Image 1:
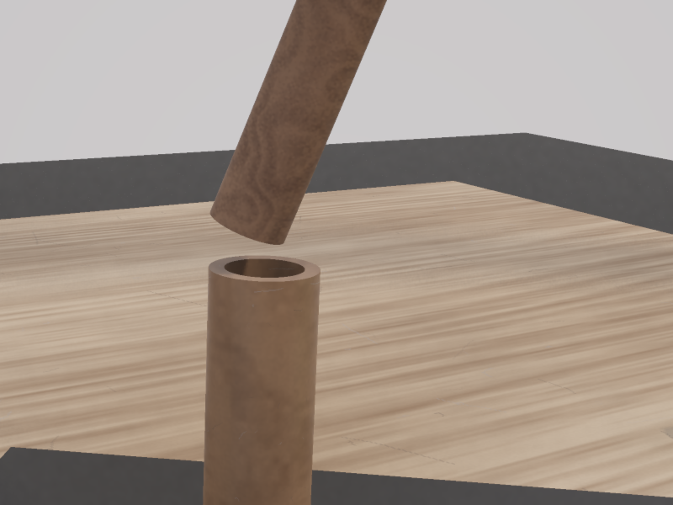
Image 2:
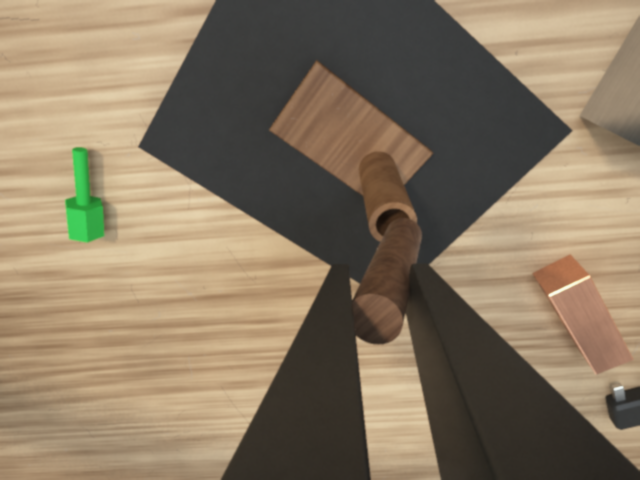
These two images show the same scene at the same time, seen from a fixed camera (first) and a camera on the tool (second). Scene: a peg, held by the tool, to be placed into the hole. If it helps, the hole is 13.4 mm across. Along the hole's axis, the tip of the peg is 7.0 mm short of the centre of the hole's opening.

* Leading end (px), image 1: [247, 226]
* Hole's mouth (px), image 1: [264, 267]
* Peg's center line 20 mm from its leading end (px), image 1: [294, 114]
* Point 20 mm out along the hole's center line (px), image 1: [268, 147]
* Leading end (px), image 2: [403, 234]
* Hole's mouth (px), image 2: [392, 223]
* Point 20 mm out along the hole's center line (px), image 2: [401, 252]
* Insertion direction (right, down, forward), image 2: [0.01, -0.51, 0.86]
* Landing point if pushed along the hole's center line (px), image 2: [400, 225]
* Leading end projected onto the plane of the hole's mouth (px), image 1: [246, 268]
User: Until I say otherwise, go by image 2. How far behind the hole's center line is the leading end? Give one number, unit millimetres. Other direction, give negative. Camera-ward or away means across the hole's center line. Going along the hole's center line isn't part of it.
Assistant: +2
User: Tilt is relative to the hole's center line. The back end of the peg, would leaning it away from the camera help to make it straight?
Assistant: Yes
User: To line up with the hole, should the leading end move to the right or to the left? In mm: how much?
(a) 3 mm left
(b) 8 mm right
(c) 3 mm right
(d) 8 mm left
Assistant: a
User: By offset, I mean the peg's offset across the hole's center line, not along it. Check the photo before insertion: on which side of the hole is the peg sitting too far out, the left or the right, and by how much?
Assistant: The right, 3 mm
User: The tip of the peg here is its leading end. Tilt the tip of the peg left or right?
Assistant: Left
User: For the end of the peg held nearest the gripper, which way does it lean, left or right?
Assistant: left
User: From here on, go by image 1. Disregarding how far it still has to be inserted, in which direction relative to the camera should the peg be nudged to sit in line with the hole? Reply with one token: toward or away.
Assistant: away
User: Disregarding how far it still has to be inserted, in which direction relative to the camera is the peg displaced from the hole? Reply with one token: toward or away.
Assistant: toward
